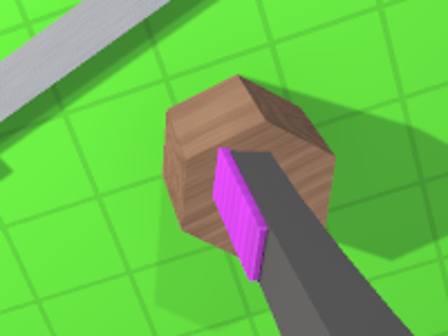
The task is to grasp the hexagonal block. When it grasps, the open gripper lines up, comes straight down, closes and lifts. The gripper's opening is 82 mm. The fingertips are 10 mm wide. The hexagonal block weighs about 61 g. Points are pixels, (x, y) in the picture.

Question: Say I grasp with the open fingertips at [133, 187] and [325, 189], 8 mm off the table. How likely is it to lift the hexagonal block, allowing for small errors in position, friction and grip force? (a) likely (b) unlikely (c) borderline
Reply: a
